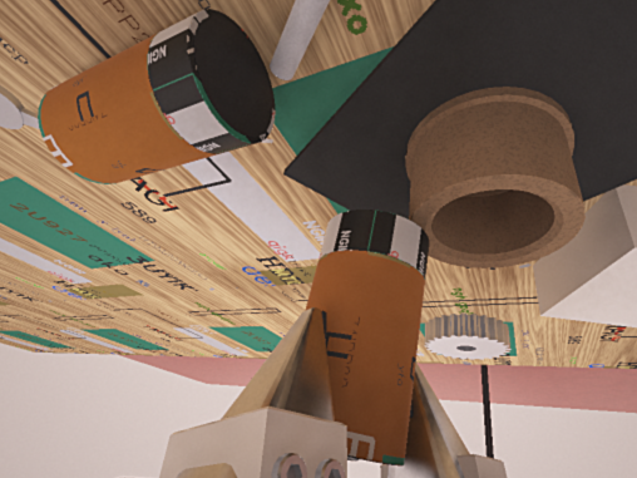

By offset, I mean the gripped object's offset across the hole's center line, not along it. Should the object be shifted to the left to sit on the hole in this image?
No
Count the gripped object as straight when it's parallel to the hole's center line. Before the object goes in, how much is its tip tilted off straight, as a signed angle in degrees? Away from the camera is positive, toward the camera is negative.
-3°
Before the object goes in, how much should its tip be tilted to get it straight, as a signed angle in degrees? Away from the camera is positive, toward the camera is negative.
+3°
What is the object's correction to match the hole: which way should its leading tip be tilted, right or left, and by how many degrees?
Left, 5 degrees
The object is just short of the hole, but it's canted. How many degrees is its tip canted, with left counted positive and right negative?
-5°
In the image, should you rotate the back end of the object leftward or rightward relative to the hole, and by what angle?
Rightward, 5°
